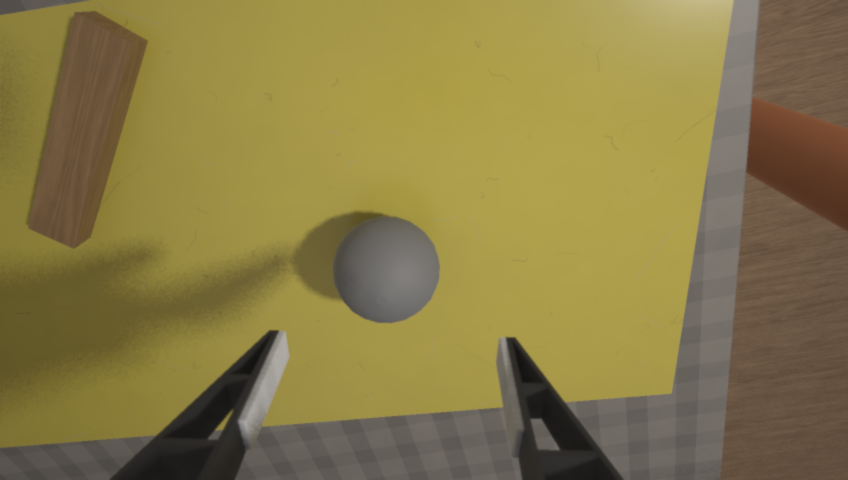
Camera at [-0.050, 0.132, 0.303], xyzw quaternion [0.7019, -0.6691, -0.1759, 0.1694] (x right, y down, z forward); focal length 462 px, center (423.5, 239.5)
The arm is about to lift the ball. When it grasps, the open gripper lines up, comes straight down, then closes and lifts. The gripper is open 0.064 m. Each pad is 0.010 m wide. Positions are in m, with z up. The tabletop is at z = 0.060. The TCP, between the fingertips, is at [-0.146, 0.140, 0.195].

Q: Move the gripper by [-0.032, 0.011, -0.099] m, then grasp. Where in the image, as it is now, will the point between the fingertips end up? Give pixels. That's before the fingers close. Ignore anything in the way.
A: [386, 265]

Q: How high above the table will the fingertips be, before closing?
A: 0.036 m

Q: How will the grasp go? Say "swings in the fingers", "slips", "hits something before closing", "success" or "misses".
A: success

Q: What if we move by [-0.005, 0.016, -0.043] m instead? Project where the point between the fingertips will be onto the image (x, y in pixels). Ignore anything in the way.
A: [359, 279]

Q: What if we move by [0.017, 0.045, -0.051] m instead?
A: [287, 216]

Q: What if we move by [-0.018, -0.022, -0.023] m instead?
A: [455, 344]

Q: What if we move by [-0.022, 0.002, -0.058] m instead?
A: [398, 296]

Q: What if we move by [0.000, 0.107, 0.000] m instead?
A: [41, 330]

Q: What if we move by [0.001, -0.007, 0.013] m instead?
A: [413, 376]

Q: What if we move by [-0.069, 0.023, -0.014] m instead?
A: [337, 452]
